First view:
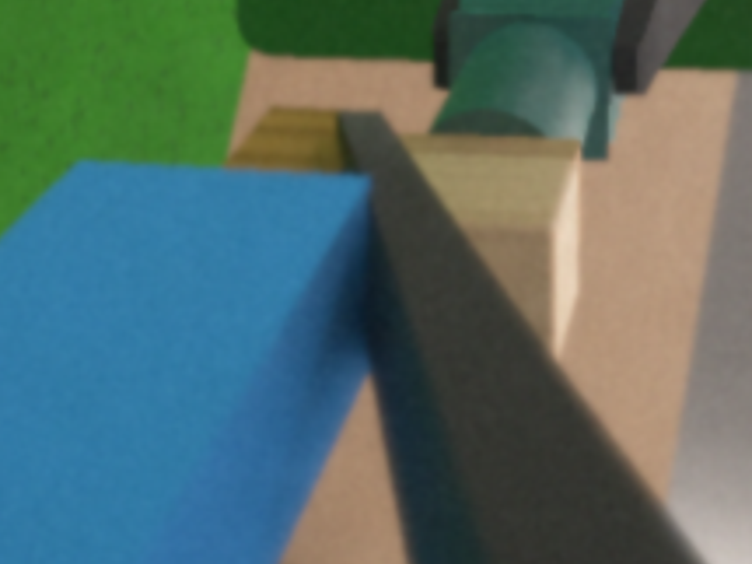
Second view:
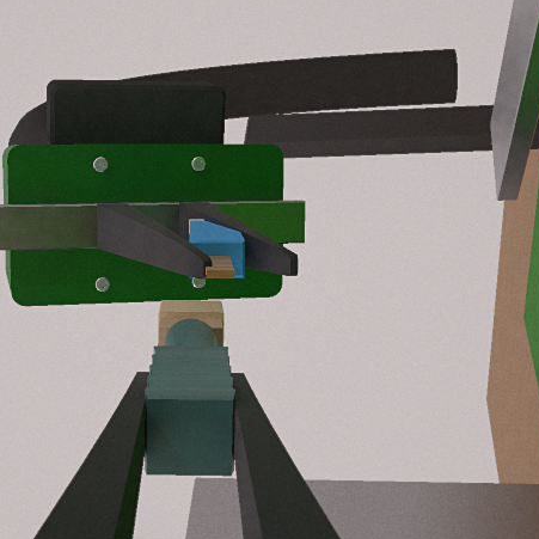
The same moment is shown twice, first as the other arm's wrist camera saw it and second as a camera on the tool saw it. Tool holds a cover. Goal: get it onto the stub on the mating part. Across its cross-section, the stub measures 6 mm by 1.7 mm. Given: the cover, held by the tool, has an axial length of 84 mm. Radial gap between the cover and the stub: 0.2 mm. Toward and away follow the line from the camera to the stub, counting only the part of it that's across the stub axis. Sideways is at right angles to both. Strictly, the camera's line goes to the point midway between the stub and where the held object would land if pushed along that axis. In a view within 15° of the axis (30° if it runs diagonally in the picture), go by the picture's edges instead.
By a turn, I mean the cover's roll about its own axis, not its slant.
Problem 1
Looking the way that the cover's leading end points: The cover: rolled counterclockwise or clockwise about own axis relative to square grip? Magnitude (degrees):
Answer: 0°
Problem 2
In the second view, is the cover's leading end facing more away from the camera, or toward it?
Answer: away
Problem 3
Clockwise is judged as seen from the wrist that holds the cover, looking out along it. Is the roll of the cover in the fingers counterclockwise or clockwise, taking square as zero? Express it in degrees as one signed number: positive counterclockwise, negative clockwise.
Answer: 0
